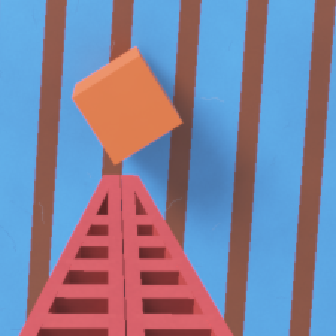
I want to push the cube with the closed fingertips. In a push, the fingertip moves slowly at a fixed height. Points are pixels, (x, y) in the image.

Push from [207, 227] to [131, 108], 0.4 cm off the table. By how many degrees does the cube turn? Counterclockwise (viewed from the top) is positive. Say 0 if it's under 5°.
0
